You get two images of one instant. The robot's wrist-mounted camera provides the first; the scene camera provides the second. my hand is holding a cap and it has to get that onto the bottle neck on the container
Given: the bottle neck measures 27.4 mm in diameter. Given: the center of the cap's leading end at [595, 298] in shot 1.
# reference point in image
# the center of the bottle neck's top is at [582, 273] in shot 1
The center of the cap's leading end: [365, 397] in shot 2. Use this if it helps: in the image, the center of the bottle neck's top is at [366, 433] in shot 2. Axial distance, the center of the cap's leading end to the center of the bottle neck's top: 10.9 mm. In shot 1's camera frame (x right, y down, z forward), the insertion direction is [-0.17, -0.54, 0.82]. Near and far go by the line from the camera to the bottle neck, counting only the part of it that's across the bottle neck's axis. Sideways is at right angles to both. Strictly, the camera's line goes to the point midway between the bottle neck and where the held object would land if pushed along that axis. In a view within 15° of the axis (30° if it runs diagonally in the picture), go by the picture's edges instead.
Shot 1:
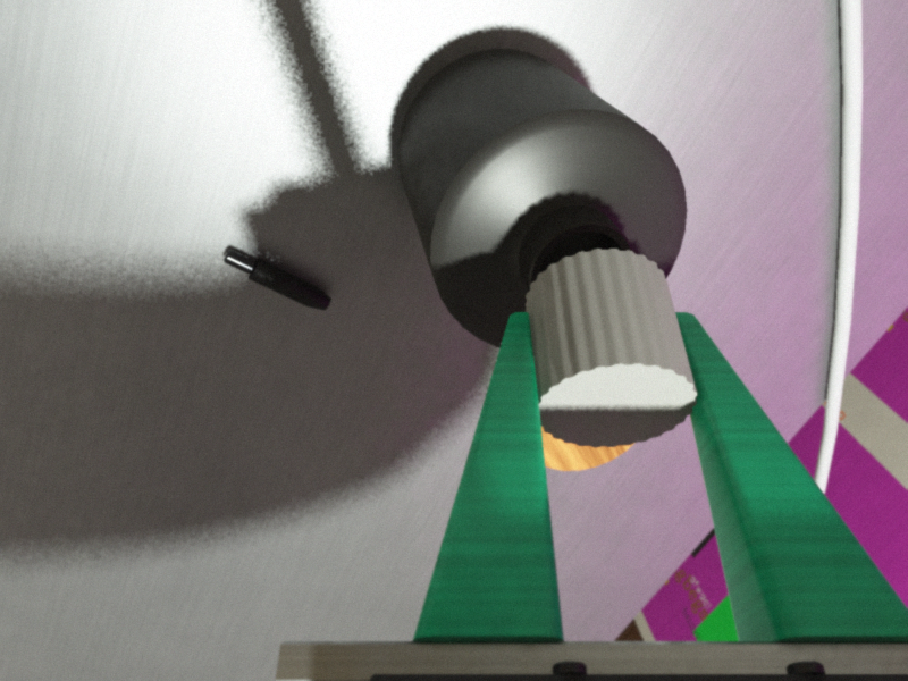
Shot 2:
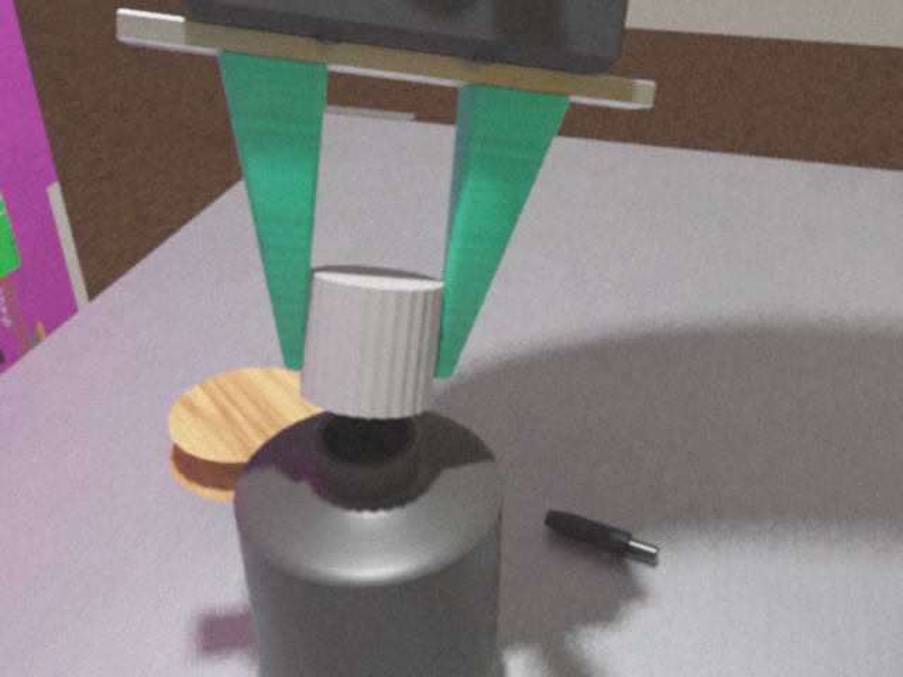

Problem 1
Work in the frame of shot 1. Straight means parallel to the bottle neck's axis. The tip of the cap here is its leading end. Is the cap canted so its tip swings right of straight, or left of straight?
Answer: Right

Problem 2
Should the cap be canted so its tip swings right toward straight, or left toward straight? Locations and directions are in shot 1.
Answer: Left

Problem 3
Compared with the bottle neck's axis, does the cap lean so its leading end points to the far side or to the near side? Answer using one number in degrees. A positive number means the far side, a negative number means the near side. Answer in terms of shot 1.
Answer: -10
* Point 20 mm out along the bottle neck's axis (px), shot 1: [612, 314]
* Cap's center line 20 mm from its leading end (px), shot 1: [607, 367]
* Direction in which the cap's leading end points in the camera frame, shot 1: [0.00, -0.79, 0.61]
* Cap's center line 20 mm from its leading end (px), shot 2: [373, 319]
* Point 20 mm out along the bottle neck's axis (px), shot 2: [361, 369]
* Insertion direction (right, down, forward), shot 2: [0.00, 0.84, 0.54]
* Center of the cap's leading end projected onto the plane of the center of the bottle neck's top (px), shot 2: [367, 431]
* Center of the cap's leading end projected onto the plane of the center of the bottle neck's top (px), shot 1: [580, 276]

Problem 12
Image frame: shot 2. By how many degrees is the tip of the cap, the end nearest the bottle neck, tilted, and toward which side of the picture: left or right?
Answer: 9° to the left
